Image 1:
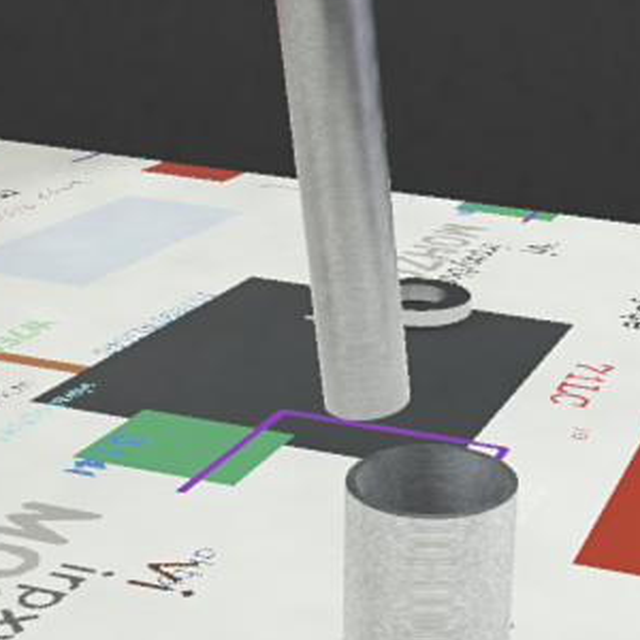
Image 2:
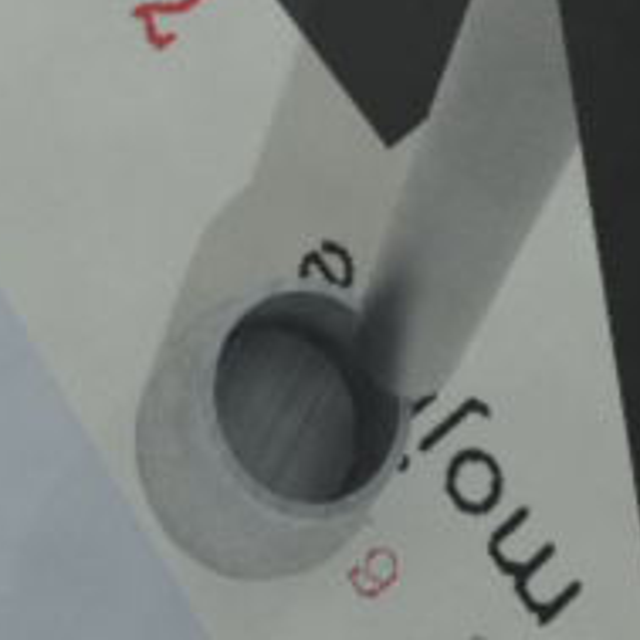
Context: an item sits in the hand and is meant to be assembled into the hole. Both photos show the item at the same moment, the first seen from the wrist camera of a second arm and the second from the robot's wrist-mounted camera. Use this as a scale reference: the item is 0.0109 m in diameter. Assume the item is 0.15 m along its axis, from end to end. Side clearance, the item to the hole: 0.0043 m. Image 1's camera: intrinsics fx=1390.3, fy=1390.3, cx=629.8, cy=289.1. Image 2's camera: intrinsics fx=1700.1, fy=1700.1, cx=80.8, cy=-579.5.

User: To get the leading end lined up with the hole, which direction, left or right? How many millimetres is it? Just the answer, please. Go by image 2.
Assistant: left, 9.4 mm
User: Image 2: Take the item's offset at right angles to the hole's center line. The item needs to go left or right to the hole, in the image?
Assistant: Left
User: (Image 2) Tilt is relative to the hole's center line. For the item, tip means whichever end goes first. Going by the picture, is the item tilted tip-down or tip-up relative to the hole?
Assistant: tip-down
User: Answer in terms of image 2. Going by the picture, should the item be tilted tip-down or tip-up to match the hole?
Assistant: tip-up
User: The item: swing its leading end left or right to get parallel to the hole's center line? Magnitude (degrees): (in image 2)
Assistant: left, 1.4°
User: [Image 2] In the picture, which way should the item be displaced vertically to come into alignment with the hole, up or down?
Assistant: Down
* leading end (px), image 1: [367, 399]
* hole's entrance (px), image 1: [432, 479]
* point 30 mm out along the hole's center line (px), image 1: [441, 257]
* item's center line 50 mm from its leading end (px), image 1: [326, 18]
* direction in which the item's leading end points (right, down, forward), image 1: [0.02, 0.91, 0.41]
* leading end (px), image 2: [406, 338]
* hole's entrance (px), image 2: [306, 393]
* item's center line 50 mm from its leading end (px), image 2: [491, 150]
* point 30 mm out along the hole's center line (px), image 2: [350, 356]
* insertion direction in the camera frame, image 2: [-0.02, 0.58, 0.81]
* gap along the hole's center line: 8.7 mm
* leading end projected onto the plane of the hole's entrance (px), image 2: [391, 349]
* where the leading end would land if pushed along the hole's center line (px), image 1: [366, 461]
